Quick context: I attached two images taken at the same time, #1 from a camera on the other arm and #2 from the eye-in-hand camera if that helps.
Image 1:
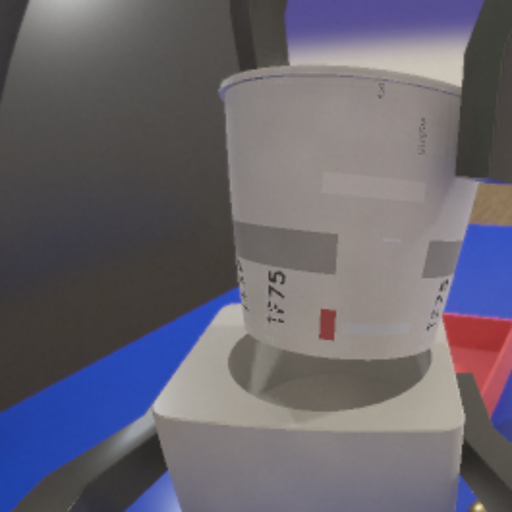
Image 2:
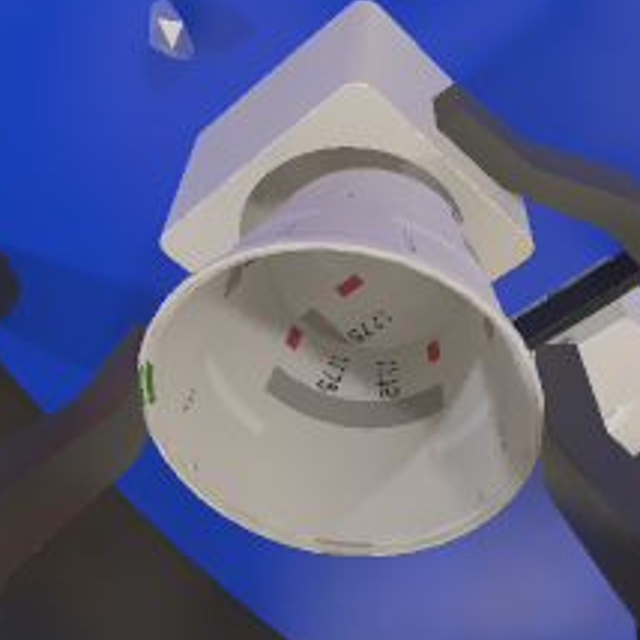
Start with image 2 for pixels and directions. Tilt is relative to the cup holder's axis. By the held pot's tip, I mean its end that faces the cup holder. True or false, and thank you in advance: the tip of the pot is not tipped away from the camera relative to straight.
False

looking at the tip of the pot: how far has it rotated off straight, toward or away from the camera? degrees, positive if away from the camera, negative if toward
+13°

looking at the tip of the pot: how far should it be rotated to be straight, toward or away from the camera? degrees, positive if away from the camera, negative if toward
-13°

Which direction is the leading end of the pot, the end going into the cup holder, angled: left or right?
right

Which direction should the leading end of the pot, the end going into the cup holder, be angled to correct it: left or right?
left

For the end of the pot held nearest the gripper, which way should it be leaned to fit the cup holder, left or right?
right

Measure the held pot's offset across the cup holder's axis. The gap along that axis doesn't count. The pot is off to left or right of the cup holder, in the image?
Right

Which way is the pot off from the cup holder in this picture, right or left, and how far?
Right, 5.0 mm
